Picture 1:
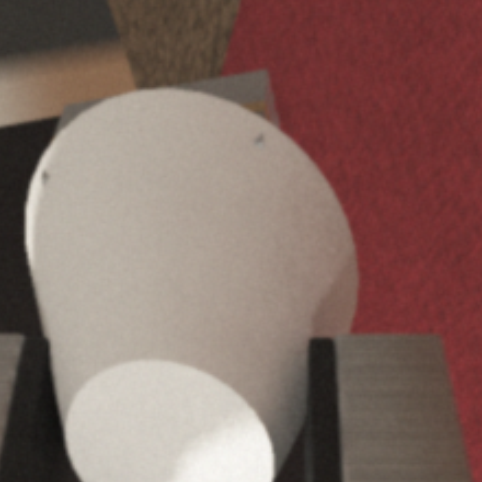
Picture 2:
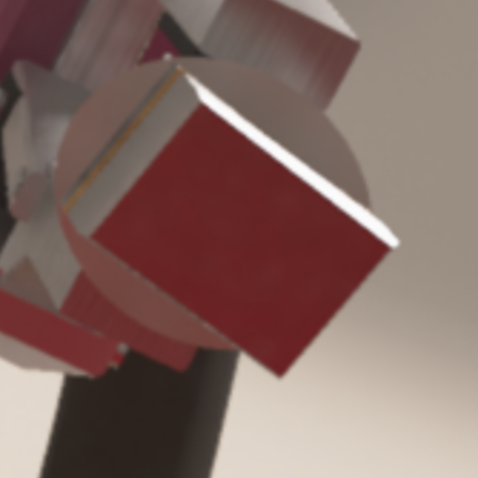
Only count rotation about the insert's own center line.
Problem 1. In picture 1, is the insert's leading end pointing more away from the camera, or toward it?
away

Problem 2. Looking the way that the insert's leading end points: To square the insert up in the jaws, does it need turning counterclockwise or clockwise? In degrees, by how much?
clockwise, 11.6°
